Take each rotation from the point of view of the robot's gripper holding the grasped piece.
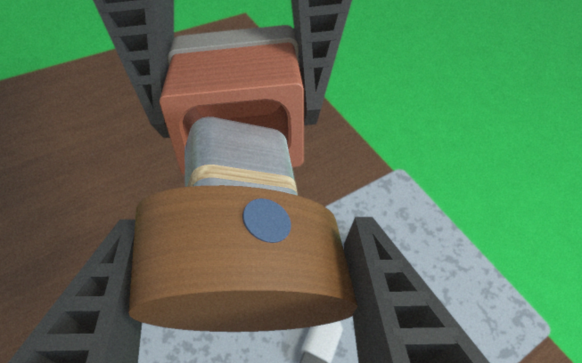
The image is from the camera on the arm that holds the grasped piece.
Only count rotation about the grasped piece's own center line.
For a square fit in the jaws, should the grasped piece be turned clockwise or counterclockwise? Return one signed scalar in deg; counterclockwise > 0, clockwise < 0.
20
